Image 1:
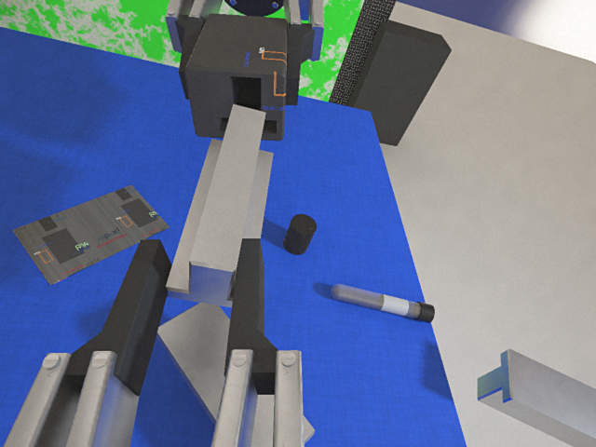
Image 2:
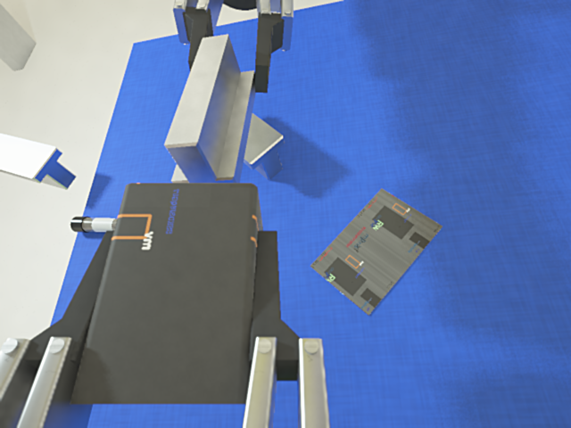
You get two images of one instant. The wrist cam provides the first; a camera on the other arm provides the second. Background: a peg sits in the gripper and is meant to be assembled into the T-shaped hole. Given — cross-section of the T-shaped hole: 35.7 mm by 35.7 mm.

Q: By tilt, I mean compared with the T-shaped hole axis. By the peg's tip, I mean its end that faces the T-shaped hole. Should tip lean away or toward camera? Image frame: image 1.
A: away
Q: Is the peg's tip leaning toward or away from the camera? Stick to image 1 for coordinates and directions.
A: It's leaning toward the camera.
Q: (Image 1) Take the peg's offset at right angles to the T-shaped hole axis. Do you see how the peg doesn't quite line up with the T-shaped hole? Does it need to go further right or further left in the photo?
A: It needs to go further left.
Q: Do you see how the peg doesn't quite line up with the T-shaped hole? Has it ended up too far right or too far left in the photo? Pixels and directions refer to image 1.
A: It's ended up too far right.
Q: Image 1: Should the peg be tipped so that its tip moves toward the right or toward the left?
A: Its tip should move toward the left.
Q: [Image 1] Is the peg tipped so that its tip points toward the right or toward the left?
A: Its tip points toward the right.
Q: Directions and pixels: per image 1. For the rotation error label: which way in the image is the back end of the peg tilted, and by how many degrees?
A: Left, 3°
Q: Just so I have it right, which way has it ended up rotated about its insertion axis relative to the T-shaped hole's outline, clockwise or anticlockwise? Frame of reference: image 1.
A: Clockwise
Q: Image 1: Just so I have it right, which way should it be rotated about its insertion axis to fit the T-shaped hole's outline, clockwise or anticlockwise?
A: Anticlockwise
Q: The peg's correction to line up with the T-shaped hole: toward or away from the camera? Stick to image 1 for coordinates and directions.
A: Toward
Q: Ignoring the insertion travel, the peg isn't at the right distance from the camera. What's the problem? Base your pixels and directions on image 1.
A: It's too far from the camera.
